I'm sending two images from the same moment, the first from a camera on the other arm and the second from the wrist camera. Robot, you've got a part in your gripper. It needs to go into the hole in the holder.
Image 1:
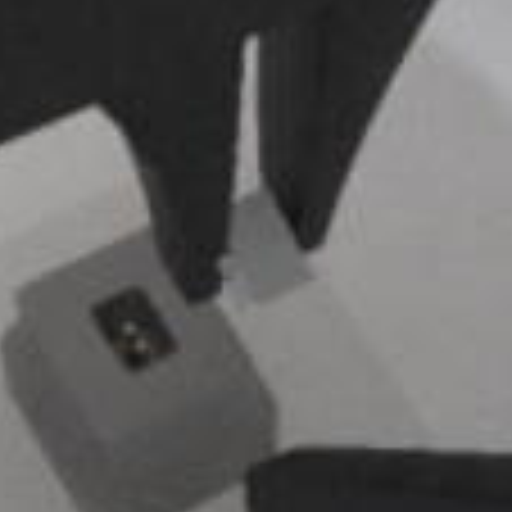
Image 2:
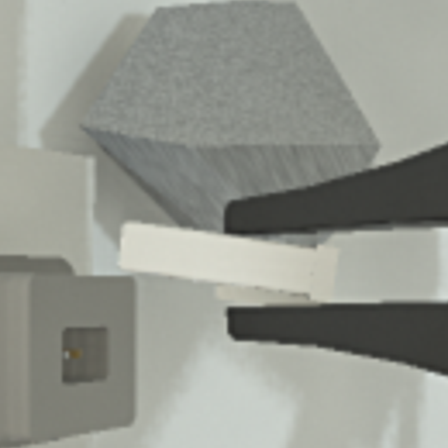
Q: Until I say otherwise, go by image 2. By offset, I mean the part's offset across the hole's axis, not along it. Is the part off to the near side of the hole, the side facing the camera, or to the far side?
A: far
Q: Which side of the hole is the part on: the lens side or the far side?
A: the far side
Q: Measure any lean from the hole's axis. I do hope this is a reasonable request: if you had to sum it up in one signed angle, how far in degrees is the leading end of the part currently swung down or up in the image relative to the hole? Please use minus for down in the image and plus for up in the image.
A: +7°
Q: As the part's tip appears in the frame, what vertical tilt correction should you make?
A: Tip tilted down
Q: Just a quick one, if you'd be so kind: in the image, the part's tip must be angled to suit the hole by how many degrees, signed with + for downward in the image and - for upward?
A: +7°
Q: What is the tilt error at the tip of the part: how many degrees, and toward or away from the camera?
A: 27° toward the camera
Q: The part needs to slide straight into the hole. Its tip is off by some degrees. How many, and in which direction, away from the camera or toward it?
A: 27 degrees, toward the camera.
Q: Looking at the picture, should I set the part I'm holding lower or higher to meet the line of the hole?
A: lower
